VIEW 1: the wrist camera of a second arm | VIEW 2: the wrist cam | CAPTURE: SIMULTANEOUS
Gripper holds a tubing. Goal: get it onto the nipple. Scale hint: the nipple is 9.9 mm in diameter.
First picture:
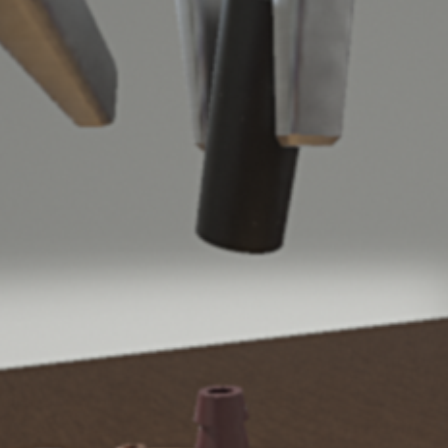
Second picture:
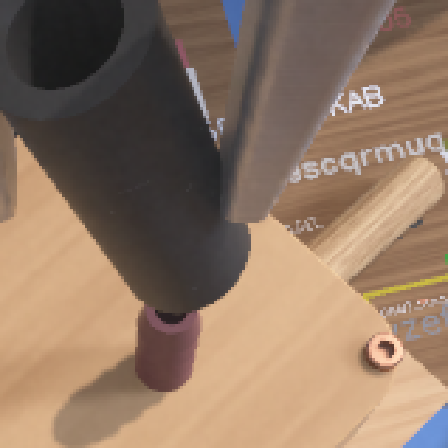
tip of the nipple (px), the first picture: (220, 390)
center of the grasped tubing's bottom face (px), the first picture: (239, 238)
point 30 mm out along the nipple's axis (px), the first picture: (213, 222)
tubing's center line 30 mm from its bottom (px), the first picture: (265, 61)
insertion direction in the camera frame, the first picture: [0.01, 0.97, 0.23]
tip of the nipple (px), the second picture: (171, 309)
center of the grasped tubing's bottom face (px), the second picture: (185, 252)
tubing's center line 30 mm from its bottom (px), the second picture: (102, 101)
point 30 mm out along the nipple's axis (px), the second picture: (185, 199)
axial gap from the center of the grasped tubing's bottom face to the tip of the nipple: 27 mm
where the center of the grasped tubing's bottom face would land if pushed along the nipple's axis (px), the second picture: (172, 342)
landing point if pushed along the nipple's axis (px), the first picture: (244, 386)
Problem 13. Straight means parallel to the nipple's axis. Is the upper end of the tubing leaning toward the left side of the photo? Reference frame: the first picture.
No
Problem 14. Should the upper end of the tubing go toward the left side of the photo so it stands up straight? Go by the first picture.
Yes
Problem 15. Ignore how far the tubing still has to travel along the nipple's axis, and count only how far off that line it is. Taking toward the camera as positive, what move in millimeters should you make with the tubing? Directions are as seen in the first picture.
3 mm
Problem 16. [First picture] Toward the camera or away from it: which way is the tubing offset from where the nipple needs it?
Away
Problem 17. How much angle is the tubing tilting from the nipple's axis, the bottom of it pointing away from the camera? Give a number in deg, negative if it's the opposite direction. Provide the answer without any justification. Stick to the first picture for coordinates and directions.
16
